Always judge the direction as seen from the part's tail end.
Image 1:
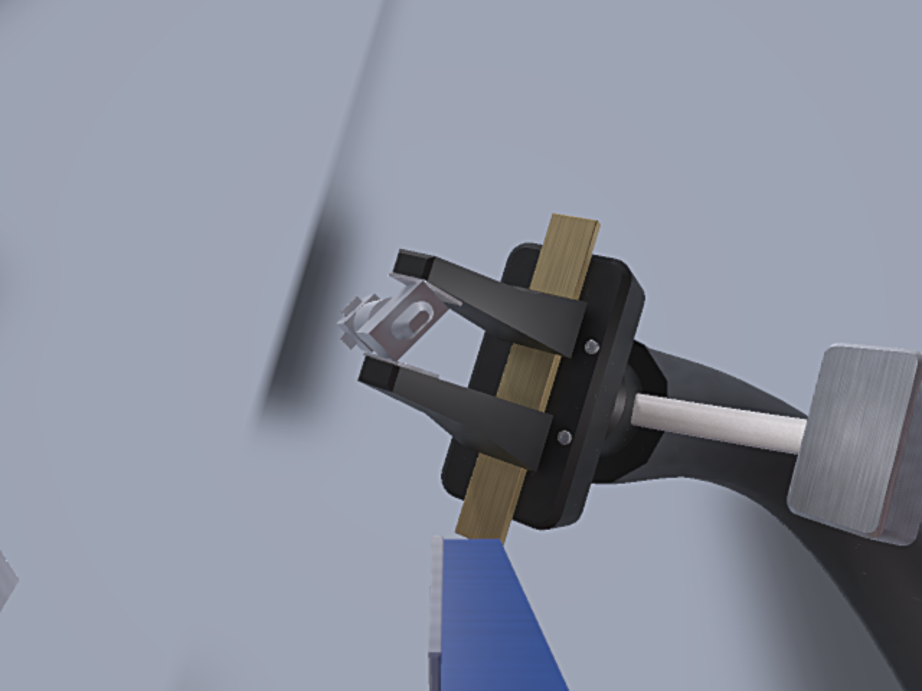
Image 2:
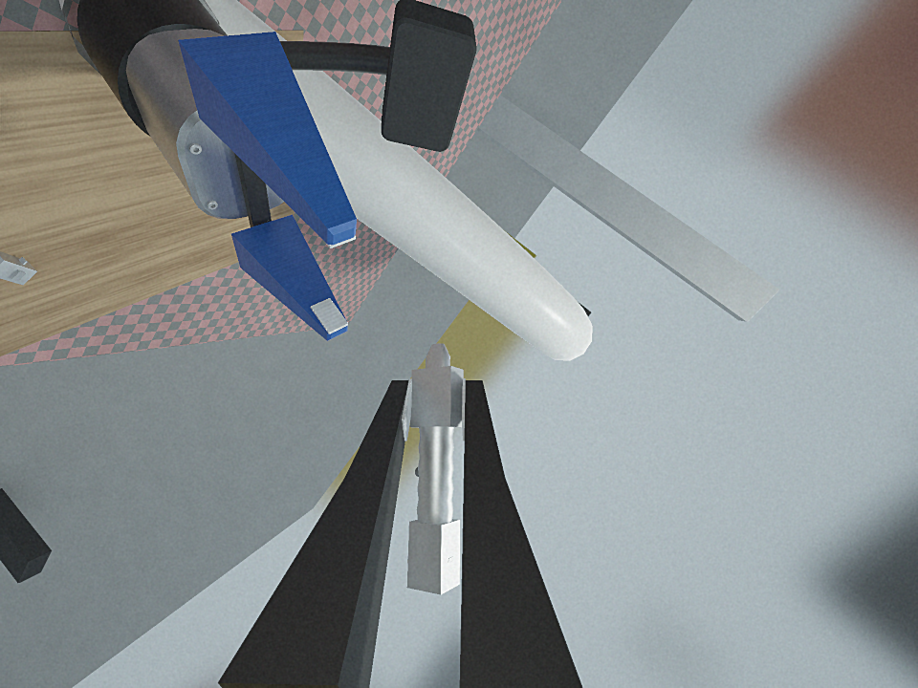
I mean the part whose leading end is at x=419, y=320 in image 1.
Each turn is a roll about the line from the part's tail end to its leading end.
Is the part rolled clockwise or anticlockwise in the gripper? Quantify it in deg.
28 degrees anticlockwise
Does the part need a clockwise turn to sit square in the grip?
Yes
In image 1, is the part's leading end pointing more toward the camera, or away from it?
Toward
